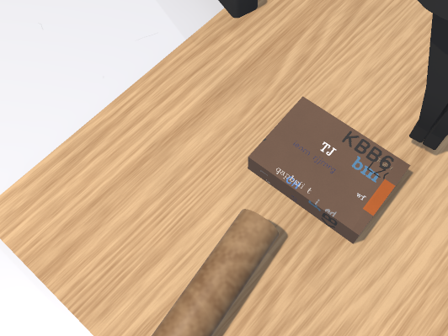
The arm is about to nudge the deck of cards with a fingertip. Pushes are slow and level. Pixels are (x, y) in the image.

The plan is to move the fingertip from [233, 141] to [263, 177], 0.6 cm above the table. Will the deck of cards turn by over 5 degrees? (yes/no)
yes
